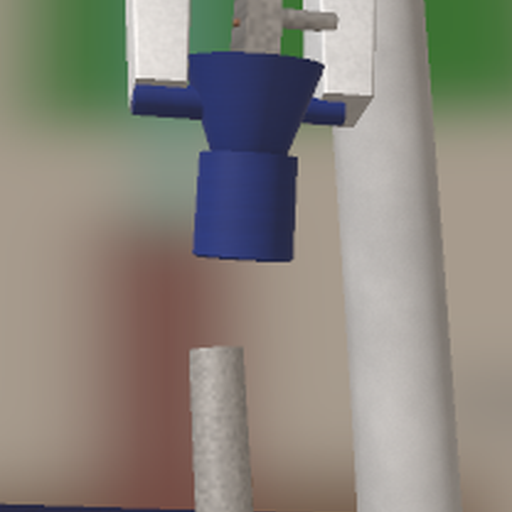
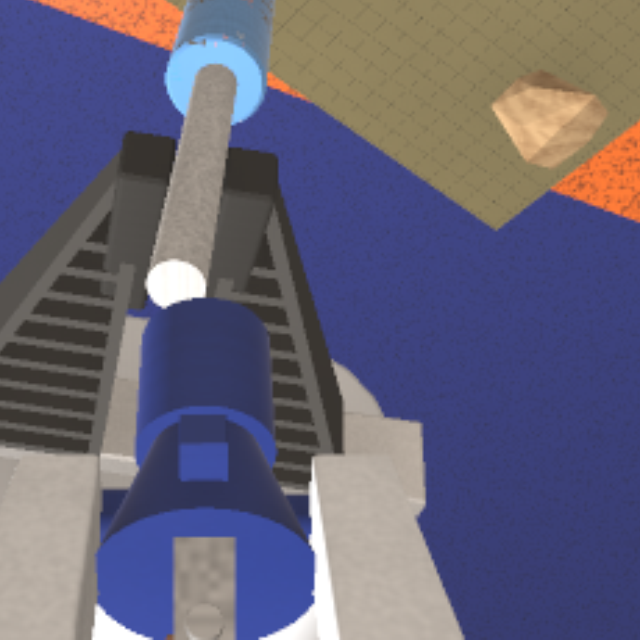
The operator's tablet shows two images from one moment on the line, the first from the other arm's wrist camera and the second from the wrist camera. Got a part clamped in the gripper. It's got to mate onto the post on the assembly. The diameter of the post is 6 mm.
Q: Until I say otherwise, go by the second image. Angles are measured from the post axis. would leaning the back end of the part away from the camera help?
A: no
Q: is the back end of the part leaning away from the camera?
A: yes
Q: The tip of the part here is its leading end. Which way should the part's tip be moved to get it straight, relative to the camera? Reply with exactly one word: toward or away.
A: away
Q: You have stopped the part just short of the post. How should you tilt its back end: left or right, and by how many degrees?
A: Left, 7°
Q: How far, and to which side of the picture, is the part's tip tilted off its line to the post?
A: 7° to the left
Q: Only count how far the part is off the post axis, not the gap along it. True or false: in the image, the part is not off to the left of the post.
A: True
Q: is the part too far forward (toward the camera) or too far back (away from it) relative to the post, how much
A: too far forward, 2 mm
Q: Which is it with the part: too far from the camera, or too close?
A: Too close to the camera, 2 mm.
